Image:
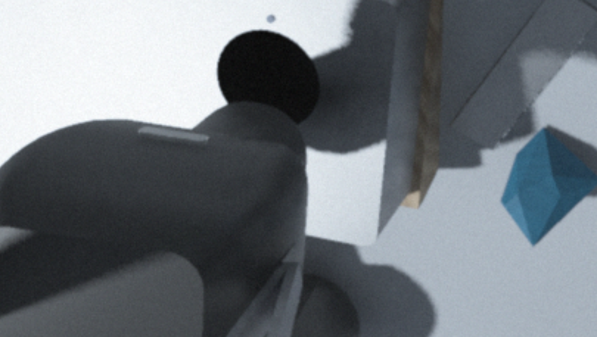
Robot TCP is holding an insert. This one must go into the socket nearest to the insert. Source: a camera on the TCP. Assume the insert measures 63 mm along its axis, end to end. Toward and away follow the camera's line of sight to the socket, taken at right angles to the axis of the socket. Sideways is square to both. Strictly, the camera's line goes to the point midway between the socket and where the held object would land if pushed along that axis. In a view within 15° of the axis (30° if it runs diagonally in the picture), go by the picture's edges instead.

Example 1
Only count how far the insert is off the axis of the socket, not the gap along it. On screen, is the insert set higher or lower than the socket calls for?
lower

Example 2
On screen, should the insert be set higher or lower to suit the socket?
higher

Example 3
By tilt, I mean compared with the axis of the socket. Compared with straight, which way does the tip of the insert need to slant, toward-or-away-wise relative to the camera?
Toward the camera

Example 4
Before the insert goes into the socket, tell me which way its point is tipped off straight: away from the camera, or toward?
Away

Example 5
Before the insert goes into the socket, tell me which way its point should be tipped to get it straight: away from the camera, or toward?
Toward

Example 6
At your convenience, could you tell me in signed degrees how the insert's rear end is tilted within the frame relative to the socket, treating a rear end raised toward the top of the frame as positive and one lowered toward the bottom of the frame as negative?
-3.2°
